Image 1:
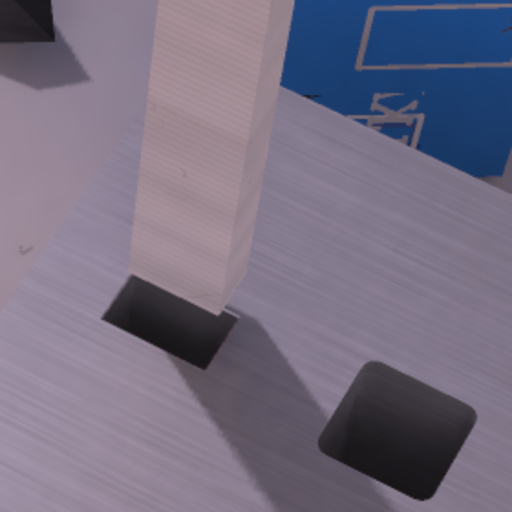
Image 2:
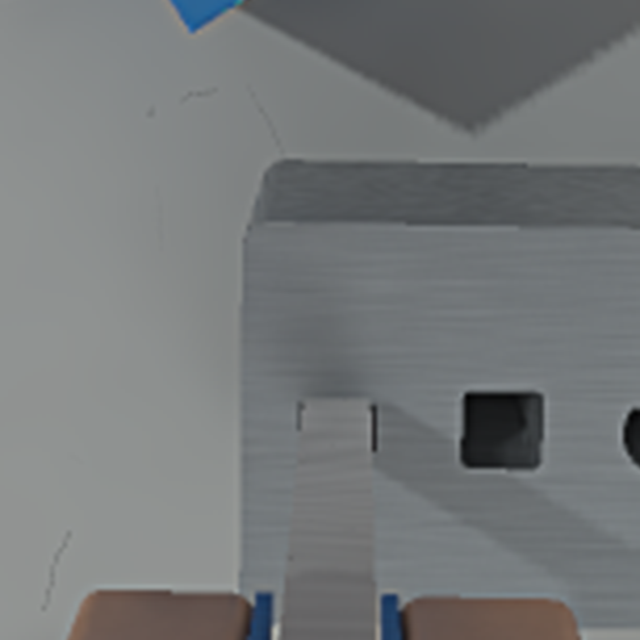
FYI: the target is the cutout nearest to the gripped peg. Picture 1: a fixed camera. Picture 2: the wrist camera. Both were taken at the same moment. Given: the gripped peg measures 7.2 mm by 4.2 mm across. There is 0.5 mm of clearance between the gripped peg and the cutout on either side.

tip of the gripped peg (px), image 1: (187, 272)
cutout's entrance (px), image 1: (170, 317)
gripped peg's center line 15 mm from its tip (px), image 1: (205, 145)
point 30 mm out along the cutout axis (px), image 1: (216, 46)
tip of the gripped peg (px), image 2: (336, 417)
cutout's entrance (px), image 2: (337, 427)
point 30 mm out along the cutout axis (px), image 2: (335, 527)
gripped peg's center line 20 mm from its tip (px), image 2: (334, 486)
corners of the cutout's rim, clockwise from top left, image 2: (299, 403), (375, 405), (374, 450), (299, 449)
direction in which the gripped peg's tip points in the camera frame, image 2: [0.01, -0.21, 0.98]
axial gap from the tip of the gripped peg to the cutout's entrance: 3.1 mm
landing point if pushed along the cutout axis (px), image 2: (336, 409)
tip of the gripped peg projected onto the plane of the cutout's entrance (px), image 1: (182, 296)
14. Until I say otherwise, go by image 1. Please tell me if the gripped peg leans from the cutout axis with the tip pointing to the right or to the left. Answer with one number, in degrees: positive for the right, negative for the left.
1
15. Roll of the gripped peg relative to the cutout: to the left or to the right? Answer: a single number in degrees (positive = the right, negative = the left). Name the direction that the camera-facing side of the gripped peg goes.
0
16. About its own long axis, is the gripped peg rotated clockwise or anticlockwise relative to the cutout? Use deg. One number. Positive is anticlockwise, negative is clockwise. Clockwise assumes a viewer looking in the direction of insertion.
0
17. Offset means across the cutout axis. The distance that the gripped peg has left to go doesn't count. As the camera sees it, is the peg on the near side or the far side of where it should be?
the far side
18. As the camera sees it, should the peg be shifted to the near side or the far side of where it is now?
the near side
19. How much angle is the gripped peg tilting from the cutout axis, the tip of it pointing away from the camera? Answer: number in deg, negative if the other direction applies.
1
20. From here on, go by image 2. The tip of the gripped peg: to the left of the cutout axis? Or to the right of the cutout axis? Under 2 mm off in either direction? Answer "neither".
neither
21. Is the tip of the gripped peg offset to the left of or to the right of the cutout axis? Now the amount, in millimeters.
0.1 mm left
